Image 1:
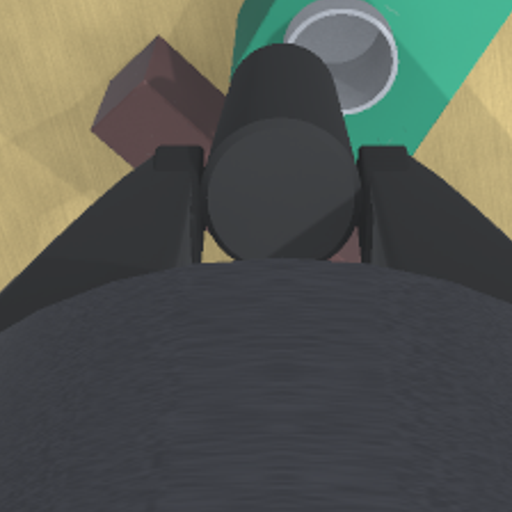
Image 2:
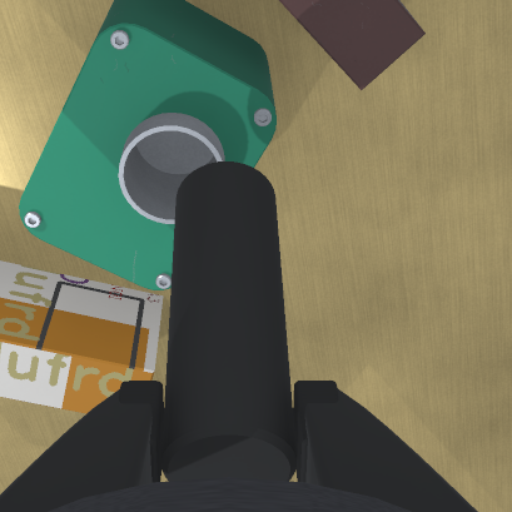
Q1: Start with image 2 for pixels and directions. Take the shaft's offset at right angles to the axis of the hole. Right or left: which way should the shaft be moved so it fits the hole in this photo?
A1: left
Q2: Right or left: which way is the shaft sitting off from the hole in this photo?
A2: right
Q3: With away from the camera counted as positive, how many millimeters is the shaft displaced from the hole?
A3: -2.2 mm
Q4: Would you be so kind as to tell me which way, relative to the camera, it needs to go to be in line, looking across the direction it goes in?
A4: Away from the camera
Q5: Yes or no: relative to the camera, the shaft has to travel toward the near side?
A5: No
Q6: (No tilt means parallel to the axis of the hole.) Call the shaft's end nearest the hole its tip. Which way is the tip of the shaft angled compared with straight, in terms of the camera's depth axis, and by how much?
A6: Toward the camera, 13°
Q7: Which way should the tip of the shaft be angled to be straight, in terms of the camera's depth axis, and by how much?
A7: Away from the camera, 13°
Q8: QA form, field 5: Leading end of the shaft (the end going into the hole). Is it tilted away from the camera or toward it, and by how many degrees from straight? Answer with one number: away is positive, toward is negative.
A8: -13°
